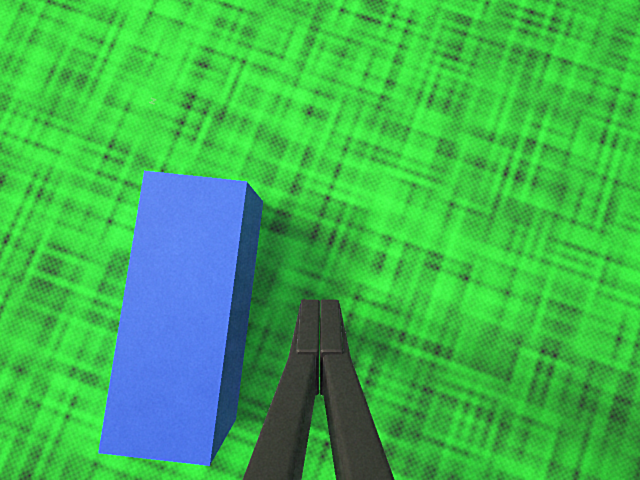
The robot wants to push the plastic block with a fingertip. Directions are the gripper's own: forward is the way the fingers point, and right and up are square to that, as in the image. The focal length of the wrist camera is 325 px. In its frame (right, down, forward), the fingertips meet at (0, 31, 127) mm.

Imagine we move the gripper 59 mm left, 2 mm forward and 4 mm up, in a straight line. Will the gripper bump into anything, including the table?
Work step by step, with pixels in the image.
Path of the gripper's tip: (319, 319) to (168, 307)
Height above the table: 13 mm to 13 mm
After 22 mm, a finger hits the plastic block at (226, 332).
Answer: Yes.

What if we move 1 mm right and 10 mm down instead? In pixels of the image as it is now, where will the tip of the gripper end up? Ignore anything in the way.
(321, 340)

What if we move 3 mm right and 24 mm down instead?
(326, 365)

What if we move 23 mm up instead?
(320, 267)
